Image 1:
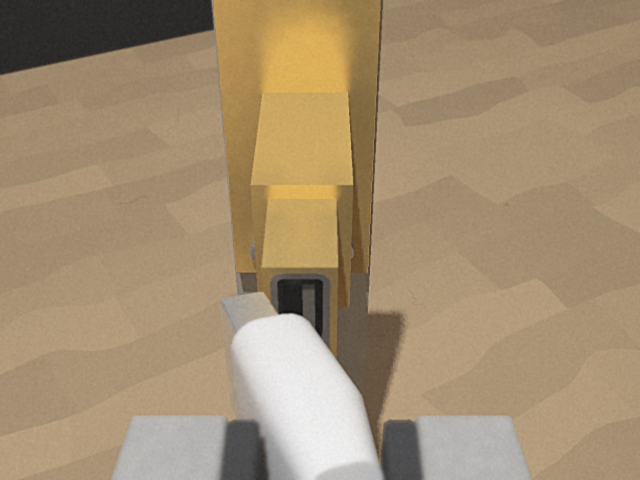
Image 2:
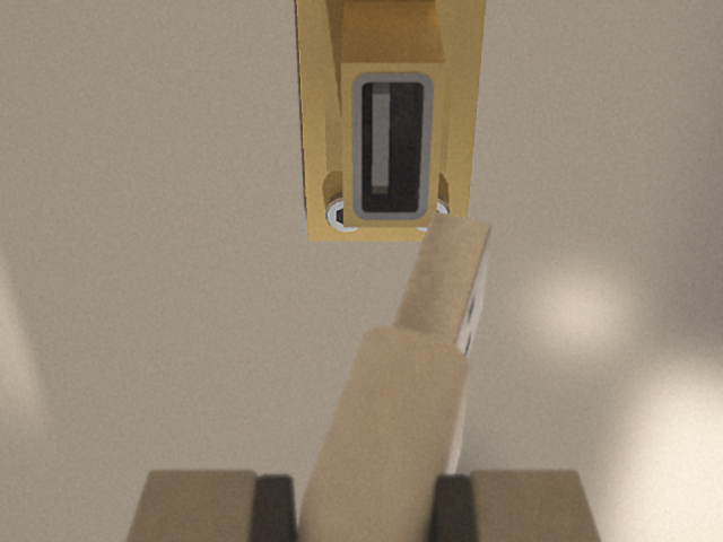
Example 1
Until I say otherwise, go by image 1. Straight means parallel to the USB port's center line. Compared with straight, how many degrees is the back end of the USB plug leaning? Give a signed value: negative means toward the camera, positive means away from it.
-20°
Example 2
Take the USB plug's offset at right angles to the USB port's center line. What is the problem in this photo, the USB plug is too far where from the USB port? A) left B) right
A
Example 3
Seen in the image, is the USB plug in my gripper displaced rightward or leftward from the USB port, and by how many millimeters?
Leftward, 5.6 mm
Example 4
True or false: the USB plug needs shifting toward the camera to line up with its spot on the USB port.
False
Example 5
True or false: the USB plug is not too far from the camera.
True
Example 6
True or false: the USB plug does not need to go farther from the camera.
False
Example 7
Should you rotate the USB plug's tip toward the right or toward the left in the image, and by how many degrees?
Toward the right, 16°
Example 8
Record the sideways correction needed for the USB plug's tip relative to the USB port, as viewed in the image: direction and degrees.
Right, 16°
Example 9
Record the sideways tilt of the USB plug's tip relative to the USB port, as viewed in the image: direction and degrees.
Left, 16°
